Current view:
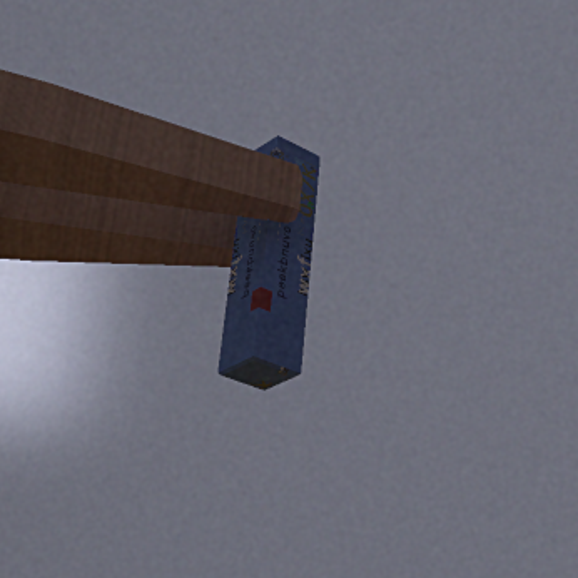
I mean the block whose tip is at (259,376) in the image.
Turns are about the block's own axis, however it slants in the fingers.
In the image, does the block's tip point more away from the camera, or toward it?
toward
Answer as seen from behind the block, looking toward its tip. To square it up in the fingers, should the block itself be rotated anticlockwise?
no
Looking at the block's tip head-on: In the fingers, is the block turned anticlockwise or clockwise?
clockwise
